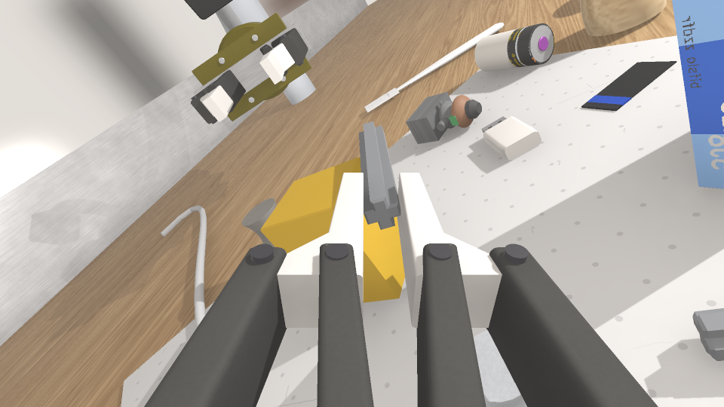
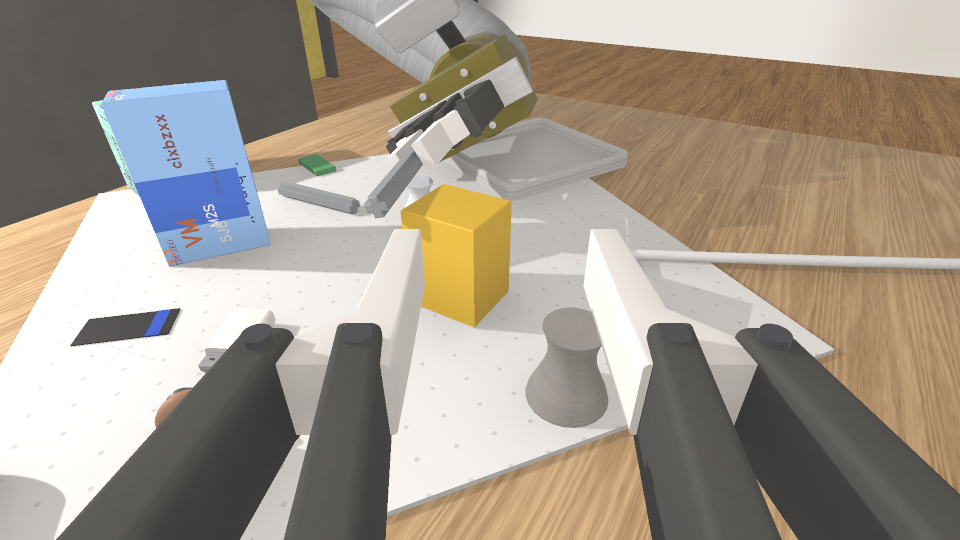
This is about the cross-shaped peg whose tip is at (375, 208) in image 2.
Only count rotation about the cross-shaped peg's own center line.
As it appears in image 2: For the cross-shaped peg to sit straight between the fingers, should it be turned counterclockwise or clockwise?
Counterclockwise

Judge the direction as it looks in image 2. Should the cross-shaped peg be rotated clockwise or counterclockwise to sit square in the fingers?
Counterclockwise

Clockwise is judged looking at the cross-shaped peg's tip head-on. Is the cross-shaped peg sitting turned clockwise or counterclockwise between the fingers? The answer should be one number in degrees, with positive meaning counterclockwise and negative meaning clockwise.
-18
